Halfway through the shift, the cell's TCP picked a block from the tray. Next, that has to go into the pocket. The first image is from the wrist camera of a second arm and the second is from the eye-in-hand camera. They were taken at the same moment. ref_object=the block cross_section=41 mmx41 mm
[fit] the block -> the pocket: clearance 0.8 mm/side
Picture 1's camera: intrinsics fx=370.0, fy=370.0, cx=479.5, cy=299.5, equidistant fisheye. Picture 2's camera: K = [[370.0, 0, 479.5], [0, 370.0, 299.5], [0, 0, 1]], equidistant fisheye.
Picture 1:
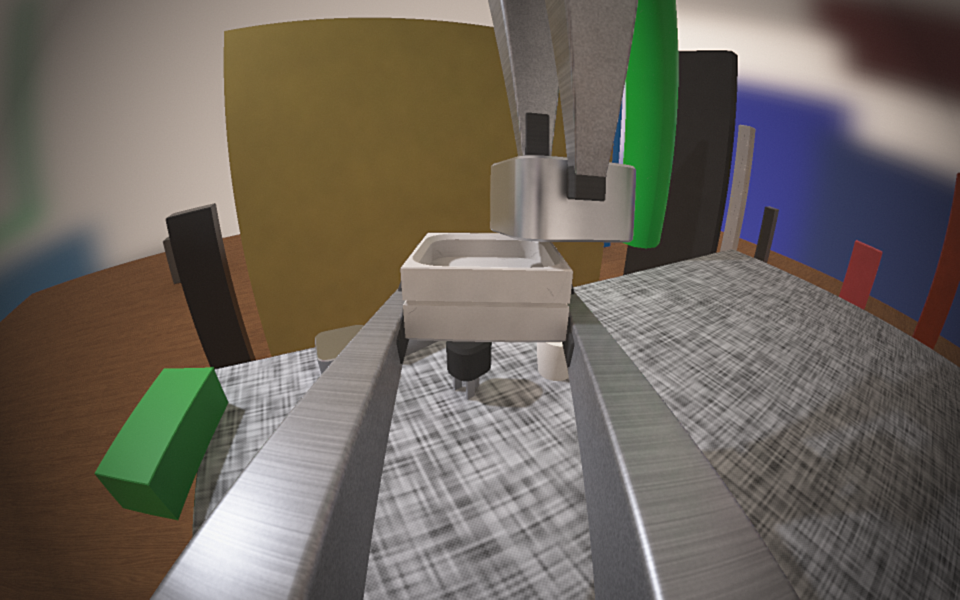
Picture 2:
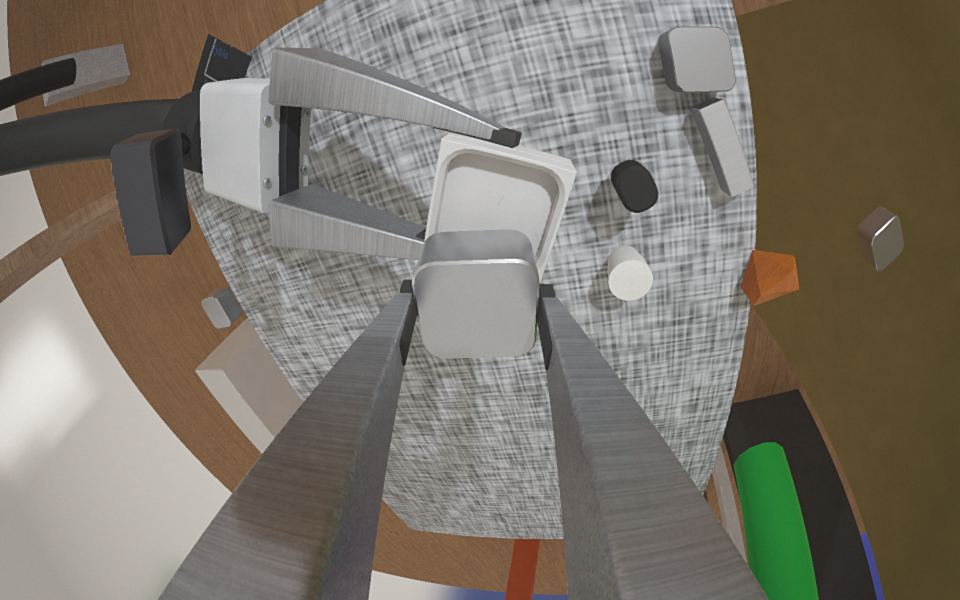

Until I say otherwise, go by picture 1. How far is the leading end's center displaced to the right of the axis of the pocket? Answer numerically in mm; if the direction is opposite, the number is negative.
24
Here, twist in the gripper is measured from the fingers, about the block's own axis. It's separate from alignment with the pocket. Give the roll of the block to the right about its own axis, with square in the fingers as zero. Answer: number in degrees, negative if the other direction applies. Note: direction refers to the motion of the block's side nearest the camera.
4
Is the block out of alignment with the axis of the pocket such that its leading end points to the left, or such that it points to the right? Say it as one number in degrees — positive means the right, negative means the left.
1
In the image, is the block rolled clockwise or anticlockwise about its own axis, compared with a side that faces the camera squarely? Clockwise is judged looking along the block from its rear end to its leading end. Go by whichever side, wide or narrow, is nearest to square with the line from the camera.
Anticlockwise
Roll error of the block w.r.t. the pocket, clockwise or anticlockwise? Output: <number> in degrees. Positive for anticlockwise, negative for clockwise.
14
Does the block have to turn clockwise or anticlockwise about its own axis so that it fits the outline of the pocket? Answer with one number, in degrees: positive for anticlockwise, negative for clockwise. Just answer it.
-14
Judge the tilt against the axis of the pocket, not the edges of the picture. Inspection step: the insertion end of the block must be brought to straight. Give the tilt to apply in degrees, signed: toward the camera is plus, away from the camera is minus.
-6°
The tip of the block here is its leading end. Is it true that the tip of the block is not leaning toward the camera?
No
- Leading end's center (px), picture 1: (558, 234)
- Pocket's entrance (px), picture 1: (487, 247)
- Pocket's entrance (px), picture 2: (494, 216)
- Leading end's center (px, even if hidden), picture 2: (478, 277)
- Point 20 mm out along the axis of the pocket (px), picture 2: (489, 238)
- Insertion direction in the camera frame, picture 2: [0.11, -0.55, 0.83]
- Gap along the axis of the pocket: 5 mm
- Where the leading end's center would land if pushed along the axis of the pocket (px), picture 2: (479, 271)
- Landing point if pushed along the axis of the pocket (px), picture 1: (557, 249)
